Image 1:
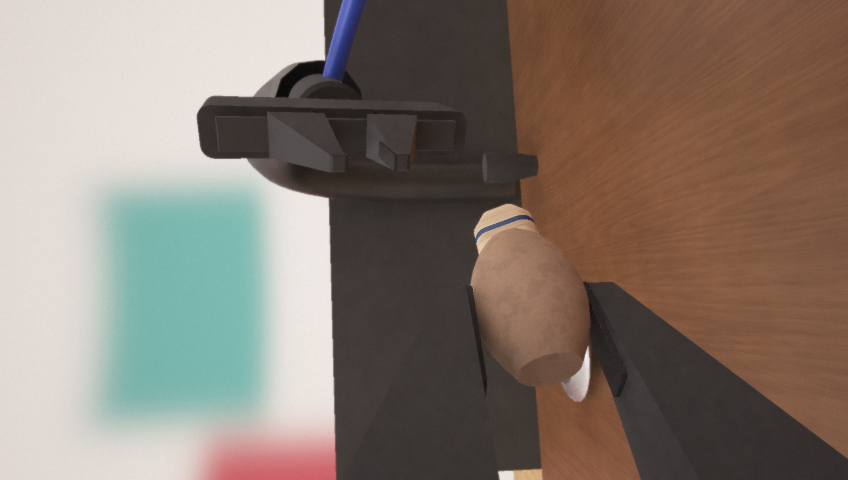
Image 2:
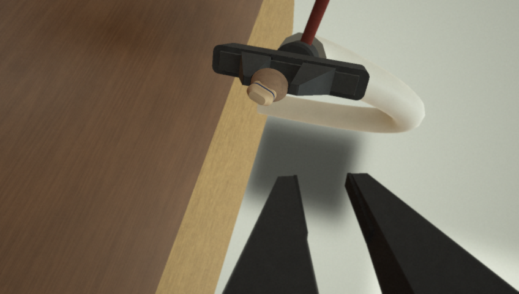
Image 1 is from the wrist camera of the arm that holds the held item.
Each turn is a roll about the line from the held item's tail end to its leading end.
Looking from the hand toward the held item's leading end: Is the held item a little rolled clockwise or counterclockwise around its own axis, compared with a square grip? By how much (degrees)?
21 degrees counterclockwise
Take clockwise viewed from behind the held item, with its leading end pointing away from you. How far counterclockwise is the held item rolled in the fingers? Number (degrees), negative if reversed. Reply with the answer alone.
21
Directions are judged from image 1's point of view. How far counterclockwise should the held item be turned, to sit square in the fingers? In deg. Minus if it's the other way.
-21
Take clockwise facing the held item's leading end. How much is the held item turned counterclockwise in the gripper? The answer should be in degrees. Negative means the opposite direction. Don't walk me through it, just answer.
-21
